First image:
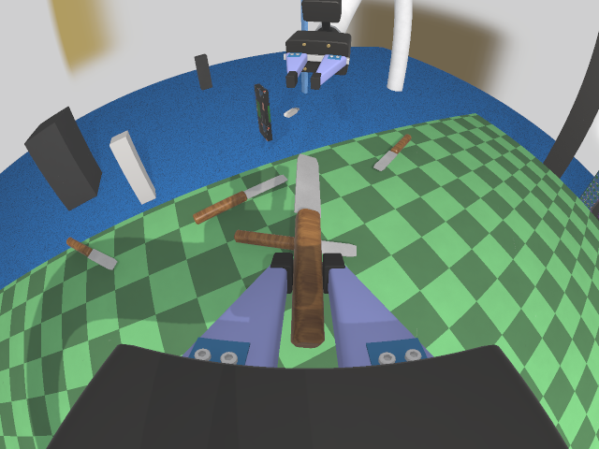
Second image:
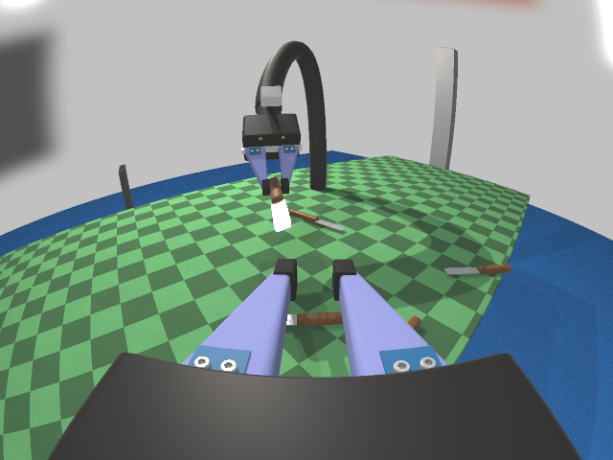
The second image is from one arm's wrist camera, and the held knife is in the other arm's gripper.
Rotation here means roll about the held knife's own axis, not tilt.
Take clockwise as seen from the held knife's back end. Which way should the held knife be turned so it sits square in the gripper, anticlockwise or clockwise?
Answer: anticlockwise
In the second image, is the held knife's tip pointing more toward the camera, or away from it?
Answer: toward
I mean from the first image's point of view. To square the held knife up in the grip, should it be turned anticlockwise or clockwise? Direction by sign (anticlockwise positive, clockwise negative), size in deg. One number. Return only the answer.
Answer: 19
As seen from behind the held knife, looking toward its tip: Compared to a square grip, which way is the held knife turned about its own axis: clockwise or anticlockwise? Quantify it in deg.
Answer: 19° clockwise
